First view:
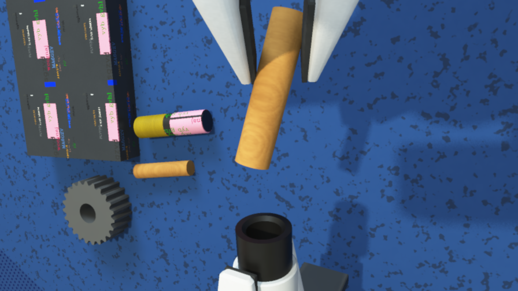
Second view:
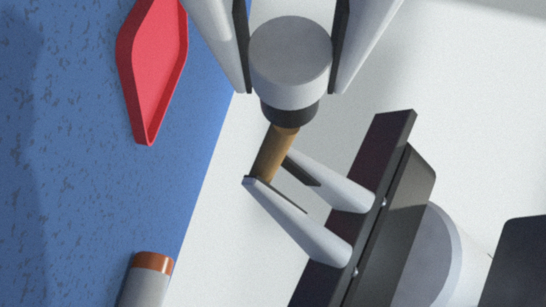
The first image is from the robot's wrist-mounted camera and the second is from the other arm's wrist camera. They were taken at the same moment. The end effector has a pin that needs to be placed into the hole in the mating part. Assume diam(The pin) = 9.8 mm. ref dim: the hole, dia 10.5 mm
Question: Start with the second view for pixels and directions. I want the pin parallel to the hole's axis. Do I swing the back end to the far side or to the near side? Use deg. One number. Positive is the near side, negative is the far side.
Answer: -10.3

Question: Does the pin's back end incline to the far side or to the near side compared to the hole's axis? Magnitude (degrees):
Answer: Near side, 10.3°

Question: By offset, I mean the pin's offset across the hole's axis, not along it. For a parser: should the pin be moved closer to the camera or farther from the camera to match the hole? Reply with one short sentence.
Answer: It should be moved closer to the camera.
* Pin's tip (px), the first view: (252, 164)
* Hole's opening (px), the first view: (263, 227)
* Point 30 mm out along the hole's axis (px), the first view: (259, 128)
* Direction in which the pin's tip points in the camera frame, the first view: [-0.25, 0.96, 0.15]
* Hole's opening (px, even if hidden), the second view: (289, 102)
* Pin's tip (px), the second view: (286, 123)
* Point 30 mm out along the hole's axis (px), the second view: (289, 145)
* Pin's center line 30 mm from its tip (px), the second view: (264, 167)
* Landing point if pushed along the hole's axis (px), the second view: (286, 92)
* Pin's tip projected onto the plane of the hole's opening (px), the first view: (255, 223)
